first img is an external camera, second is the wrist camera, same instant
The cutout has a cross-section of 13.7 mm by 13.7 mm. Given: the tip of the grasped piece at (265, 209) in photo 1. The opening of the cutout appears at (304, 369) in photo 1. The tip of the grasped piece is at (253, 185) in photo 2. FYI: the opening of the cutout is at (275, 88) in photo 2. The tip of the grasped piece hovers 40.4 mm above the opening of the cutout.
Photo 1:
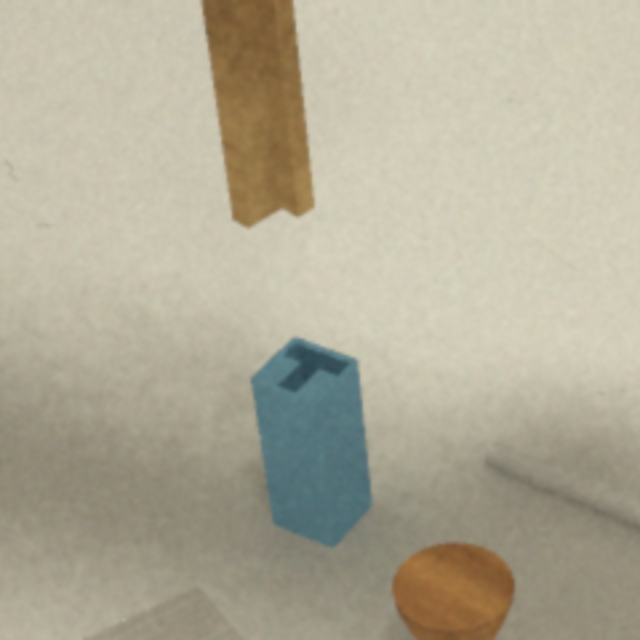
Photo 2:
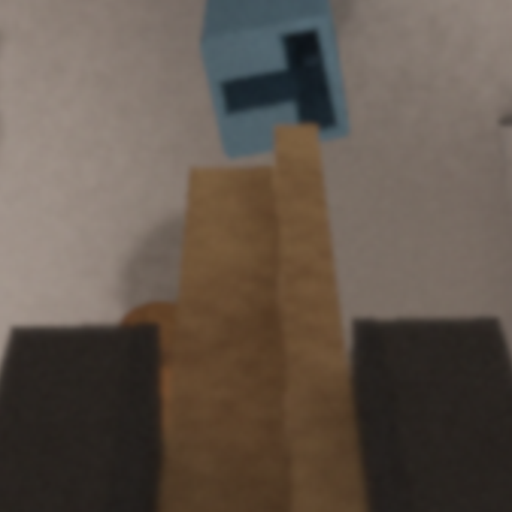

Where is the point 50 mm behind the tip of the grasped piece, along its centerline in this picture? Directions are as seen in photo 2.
(257, 420)

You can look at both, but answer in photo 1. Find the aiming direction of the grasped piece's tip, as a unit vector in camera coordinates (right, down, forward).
[-0.03, 0.69, 0.73]

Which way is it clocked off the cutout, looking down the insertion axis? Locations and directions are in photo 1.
Clockwise

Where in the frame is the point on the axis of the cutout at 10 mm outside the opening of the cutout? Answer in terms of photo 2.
(276, 113)

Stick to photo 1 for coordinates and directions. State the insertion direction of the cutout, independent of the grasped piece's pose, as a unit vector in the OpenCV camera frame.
[-0.02, 0.68, 0.73]

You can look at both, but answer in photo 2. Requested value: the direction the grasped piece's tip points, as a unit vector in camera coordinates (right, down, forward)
[-0.03, -0.29, 0.96]

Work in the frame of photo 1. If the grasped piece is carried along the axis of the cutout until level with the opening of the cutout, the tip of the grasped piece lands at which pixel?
(287, 371)

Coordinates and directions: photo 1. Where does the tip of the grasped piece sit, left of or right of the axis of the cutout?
Left

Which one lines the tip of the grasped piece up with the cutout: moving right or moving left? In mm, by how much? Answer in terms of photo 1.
Right, 3.6 mm

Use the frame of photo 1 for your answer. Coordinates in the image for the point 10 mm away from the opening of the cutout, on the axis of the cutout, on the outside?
(300, 332)

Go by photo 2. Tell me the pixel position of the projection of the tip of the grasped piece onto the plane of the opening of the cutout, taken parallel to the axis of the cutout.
(255, 71)

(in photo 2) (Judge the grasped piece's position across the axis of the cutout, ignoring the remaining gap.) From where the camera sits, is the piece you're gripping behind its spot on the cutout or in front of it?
In front
